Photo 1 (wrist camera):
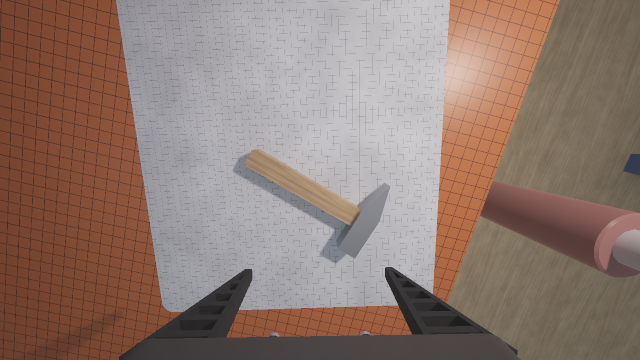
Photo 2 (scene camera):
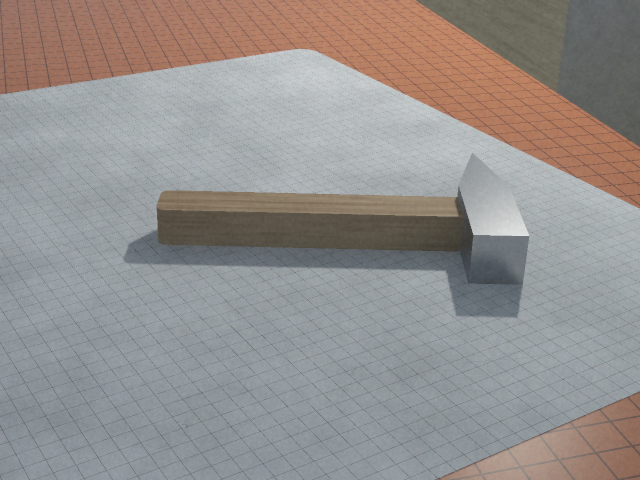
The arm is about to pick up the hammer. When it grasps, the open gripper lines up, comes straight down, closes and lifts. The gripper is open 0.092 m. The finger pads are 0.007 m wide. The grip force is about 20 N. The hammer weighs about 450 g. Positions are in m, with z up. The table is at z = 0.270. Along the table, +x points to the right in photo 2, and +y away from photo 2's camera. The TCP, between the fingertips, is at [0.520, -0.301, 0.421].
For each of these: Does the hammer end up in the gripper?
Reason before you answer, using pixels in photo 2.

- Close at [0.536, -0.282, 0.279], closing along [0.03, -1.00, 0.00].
Open fingertips: [396, 186] and [414, 267]
Their height above the table: 0.009 m
Way in: clear.
The fingers overlap it by 0.010 m from their tips.
Width at the pads: 0.022 m
Once gripped, the pads press on it head-on.
Weight: about 450 g
Center of mass: [469, 221], 0.032 m horizontally from the middle of where it's gripped
The pads can hold that.
Answer: Yes
